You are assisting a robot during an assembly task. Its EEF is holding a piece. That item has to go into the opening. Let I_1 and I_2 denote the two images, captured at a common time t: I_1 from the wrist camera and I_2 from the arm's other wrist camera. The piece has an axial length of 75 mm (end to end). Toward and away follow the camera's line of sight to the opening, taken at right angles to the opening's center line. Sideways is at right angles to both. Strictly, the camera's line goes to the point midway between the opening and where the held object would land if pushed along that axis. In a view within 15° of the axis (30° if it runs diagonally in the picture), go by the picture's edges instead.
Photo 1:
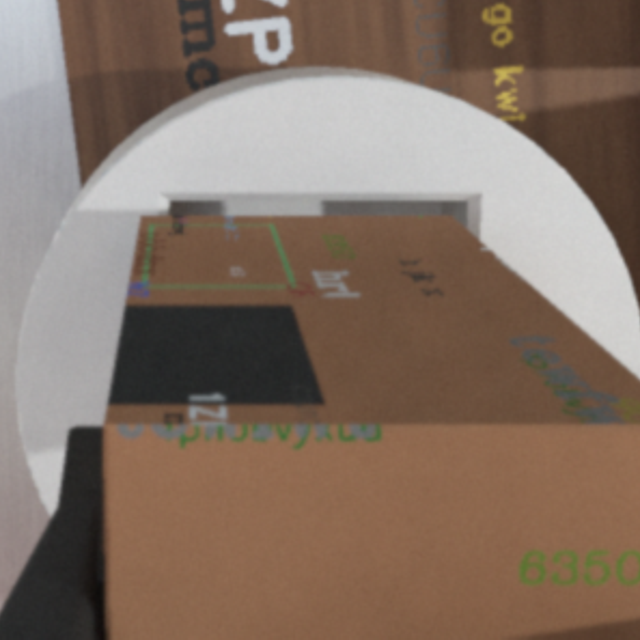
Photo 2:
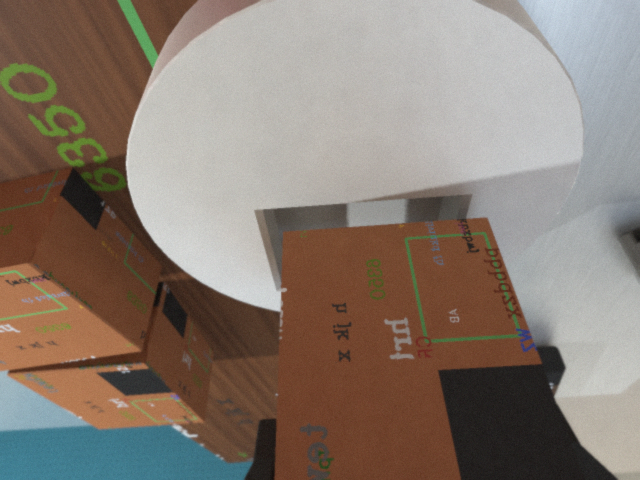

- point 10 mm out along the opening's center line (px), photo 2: (365, 274)
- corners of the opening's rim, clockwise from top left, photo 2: (261, 214), (464, 199), (444, 277), (281, 288)
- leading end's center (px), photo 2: (381, 264)
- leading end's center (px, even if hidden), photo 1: (293, 314)
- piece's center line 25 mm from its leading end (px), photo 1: (314, 376)
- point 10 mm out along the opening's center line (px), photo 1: (326, 321)
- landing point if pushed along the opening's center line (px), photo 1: (289, 302)
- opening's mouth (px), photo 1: (317, 302)
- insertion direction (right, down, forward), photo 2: [-0.03, -0.78, 0.63]
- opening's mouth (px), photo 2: (362, 249)
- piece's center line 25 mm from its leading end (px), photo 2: (392, 335)

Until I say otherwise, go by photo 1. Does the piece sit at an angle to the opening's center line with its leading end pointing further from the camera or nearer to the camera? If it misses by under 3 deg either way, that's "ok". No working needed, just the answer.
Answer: ok
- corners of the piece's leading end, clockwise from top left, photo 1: (143, 217), (447, 217), (438, 408), (144, 408)
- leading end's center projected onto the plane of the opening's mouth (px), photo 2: (379, 248)

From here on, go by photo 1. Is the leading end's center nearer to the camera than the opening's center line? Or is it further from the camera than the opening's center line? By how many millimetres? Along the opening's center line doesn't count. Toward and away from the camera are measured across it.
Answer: 2.2 mm nearer

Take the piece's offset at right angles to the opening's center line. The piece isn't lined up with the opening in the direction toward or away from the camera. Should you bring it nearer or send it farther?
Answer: Farther
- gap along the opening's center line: 6.6 mm

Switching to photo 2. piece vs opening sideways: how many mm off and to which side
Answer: 5.6 mm, right

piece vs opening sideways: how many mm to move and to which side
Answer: 5.6 mm, left
